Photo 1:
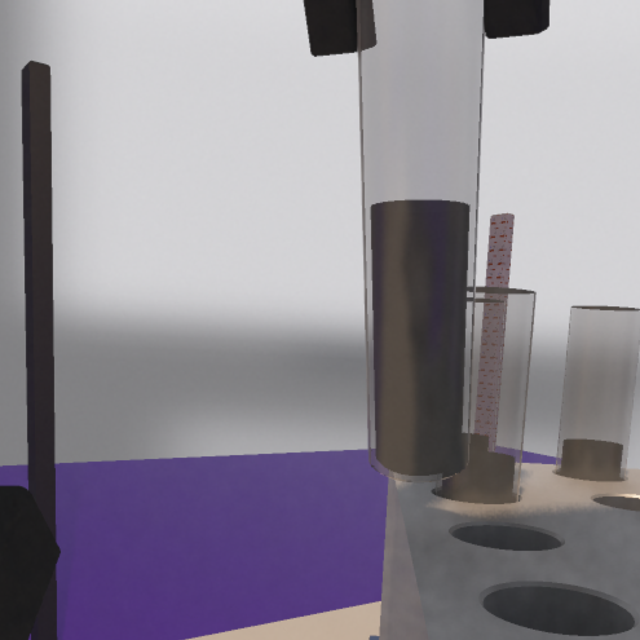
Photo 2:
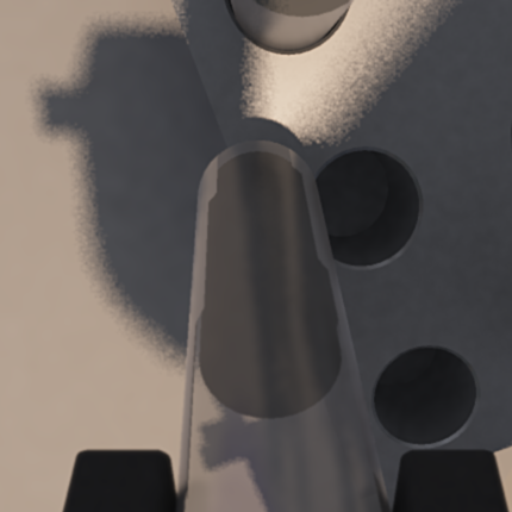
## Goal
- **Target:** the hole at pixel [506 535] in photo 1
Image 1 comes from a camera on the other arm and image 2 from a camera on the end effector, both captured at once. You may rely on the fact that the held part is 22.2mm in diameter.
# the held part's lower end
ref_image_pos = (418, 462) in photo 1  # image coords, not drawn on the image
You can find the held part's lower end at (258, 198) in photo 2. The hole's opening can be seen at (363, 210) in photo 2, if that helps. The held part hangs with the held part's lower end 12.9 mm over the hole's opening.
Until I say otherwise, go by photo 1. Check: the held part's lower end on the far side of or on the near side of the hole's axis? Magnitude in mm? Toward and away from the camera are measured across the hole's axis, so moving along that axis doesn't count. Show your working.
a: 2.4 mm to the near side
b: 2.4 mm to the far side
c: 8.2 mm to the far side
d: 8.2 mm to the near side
Tip at (418, 462), hole at (506, 535)
Gap along the axis ≈ 12.9 mm
Pushed straight in, it lands at (414, 518)
Its miss has a component of 8.7 px to the far side
Scale that way ≈ 1.06 px/mm
Offset = 8.7 / 1.06 = 8.2 mm
Answer: c

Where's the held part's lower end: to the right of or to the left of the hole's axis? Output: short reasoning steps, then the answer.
Tip at (418, 462), hole at (506, 535)
Gap along the axis ≈ 12.9 mm
Pushed straight in, it lands at (414, 518)
Its miss has a component of 92.4 px left
Scale that way ≈ 4.62 px/mm
Offset = 92.4 / 4.62 = 20.0 mm
Answer: left

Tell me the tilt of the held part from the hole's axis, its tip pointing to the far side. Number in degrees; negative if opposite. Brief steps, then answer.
If it were straight, the held part would be seen about 81° from end-on
It's seen about 64° from end-on
Its back end leans 81 - 64 = 17° to the near side, so its tip points to the far side
Answer: 17

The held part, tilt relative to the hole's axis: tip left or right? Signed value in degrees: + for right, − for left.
2
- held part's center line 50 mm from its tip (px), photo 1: (419, 228)
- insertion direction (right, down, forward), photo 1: [-0.06, 0.99, 0.16]
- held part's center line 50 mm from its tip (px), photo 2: (269, 345)
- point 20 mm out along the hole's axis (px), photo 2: (377, 222)
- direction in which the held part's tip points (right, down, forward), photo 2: [-0.06, -0.63, 0.78]
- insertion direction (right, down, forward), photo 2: [-0.03, -0.37, 0.93]
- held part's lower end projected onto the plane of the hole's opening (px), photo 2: (258, 192)
